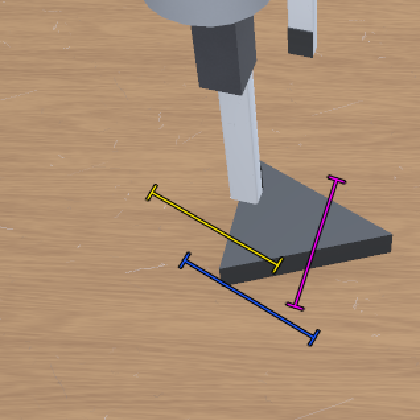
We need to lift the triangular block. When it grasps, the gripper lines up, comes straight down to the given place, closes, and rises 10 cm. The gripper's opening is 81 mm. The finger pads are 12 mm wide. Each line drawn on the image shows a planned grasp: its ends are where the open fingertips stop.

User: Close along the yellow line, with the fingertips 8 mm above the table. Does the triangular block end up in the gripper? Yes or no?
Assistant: No
